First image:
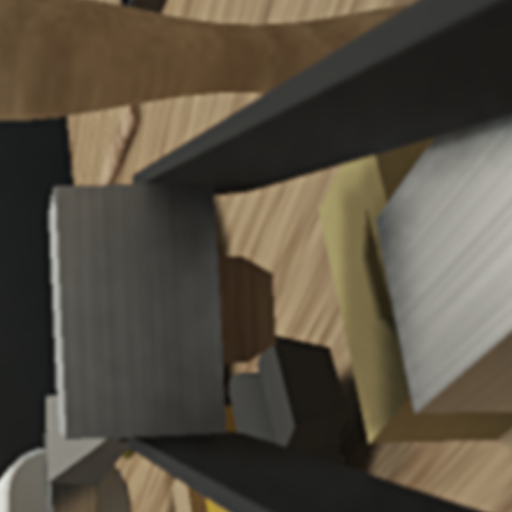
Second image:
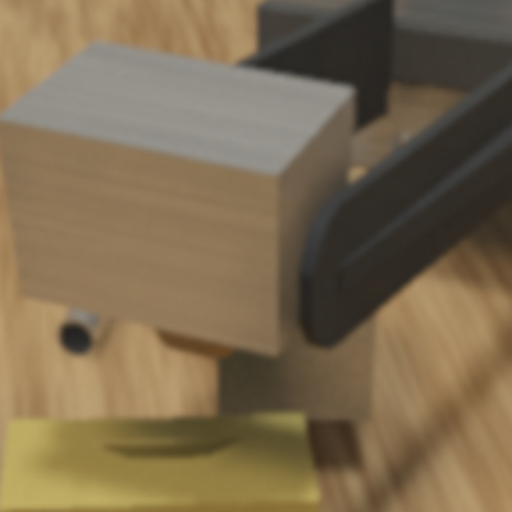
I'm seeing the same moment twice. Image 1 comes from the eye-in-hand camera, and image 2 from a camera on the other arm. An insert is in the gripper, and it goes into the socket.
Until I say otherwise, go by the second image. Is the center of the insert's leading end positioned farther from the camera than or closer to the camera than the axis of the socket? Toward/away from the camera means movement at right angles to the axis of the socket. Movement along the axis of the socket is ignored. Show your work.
The second image: tip at [191, 350], socket at [168, 448]
The first image: tip at [273, 308], socket at [375, 279]
Let g be the gap along the axis, d the offset away from the second image's camera, and s the offset to the right in the second image
s ≈ 3.9 mm
In the second image it looks 13.1 mm out along the axis: 0.87 g + 0.5 d - 0.01 s = 13.1
In the first image it looks 14.9 mm out along the axis: 0.92 g - 0.33 d - 0.2 s = 14.9
Solving: g = 16.3 mm, d = -2.1 mm
=> closer

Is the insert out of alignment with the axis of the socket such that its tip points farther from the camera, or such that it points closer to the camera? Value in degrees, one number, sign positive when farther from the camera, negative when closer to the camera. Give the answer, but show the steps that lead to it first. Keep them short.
If it were straight, the insert would be seen about 64° from end-on
It's seen about 59° from end-on
Its tail end leans 64 - 59 = 5° closer to the camera, so its tip points farther from the camera
=> 5

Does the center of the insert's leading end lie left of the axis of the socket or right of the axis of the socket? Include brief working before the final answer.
Tip at [191, 350], socket at [168, 448]
Gap along the axis ≈ 16.3 mm
Pushed straight in, it lands at [195, 454]
Its miss has a component of 26.7 px right
Scale that way ≈ 6.84 px/mm
Offset = 26.7 / 6.84 = 3.9 mm
=> right

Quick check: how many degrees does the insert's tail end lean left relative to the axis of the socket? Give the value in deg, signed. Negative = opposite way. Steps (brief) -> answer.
Tip at [191, 350]
30 mm back along its center line: [180, 128]
If it were straight, that would be at [182, 120]
The difference has a component of 2.2 px left
At about 8.22 px/mm, that's 2.2 / 8.22 = 0.3 mm
Its tail end leans asin(0.3 / 30) = 1° that way, so its tip points right
=> 1

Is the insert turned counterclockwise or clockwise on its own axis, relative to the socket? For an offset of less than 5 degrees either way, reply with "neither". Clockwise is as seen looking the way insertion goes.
clockwise
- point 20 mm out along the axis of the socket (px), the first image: [248, 280]
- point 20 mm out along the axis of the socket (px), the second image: [161, 318]
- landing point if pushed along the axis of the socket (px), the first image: [376, 307]

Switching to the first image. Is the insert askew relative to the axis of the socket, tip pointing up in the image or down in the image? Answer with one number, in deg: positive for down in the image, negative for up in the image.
-2

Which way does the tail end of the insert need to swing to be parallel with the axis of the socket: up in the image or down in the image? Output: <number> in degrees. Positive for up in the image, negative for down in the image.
2
